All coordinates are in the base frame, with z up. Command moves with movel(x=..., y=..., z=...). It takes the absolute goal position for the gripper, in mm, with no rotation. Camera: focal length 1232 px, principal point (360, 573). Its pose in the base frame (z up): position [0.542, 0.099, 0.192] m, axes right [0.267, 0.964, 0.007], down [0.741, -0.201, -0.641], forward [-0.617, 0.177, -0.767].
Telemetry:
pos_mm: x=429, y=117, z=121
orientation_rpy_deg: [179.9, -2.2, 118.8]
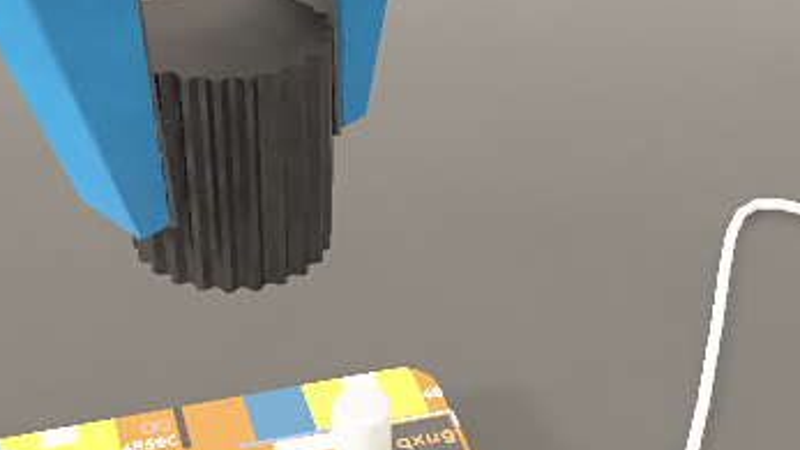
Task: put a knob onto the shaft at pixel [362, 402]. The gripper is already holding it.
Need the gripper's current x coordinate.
429

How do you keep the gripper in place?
movel(x=429, y=117, z=121)

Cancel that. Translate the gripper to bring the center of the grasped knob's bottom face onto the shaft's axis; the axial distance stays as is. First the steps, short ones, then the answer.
Now at x=429, y=117, z=121
Move by x=17, y=10, z=0
x: 429 + 17 = 446
y: 117 + 10 = 127
z: 121 + 0 = 121
Final answer: movel(x=446, y=127, z=121)
